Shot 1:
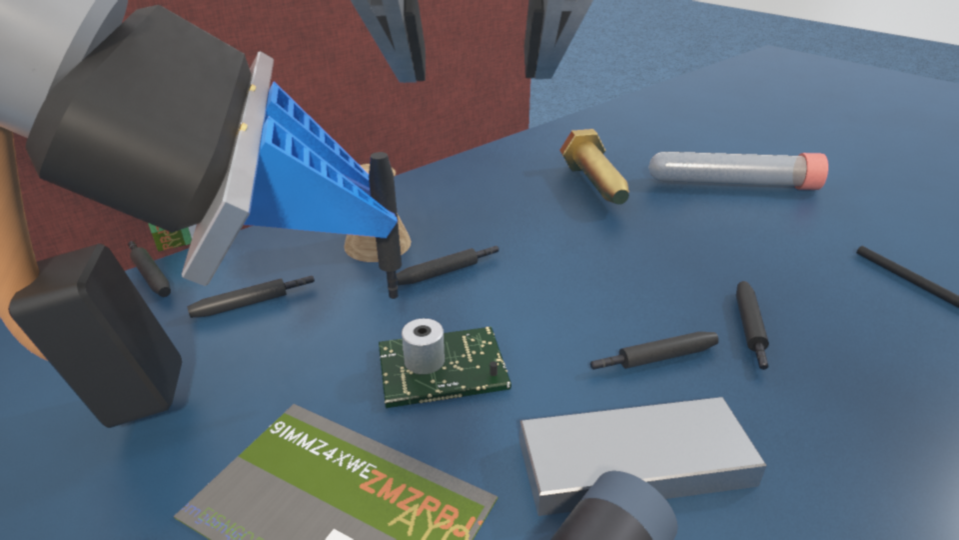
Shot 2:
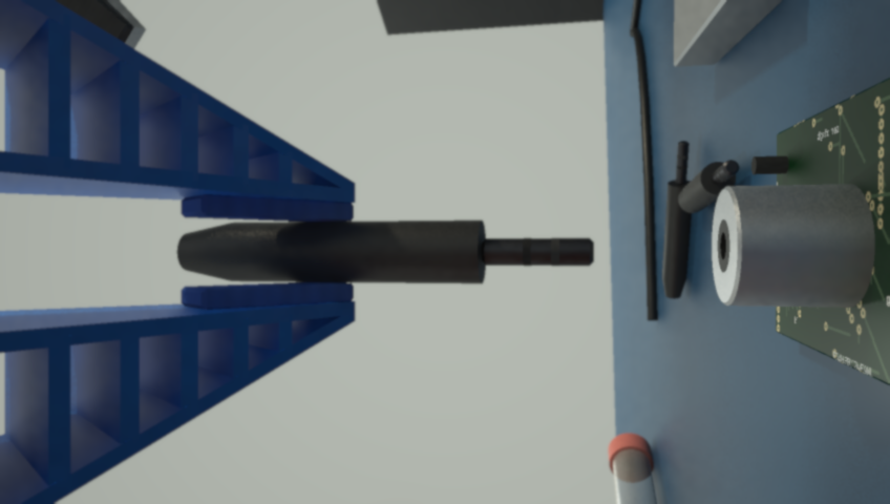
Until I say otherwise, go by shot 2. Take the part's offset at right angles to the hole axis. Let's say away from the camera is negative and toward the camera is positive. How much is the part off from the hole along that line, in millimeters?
+9.5 mm
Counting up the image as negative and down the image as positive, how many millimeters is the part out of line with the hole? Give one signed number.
+0.8 mm
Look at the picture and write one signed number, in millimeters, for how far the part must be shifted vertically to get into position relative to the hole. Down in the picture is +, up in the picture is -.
-0.8 mm
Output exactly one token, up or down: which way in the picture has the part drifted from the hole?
down
